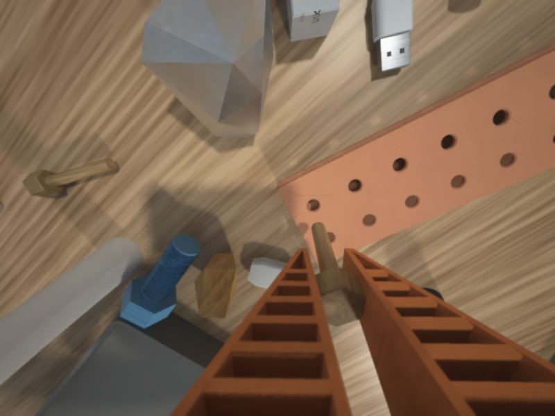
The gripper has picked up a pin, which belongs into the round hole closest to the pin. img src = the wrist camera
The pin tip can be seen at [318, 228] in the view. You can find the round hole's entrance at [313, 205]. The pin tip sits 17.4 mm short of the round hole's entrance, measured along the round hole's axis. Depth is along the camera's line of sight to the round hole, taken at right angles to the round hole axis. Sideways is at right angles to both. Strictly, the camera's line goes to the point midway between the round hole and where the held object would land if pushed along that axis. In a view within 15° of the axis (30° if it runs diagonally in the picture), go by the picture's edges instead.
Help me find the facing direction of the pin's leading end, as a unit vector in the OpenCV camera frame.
[0.03, -0.39, 0.92]
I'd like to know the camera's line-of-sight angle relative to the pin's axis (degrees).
28
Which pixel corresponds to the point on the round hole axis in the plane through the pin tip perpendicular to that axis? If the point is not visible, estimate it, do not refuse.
[318, 219]
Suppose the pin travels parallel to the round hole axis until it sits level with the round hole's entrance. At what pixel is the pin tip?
[313, 213]
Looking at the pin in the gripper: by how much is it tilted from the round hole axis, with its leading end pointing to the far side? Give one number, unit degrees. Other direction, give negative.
-2
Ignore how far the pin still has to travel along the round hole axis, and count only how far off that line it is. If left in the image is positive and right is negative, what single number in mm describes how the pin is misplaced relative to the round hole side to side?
+1.3 mm
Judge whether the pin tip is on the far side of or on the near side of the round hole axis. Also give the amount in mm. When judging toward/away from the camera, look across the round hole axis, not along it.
4.0 mm to the far side
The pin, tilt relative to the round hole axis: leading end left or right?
right
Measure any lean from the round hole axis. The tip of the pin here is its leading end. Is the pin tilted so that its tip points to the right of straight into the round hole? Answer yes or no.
yes
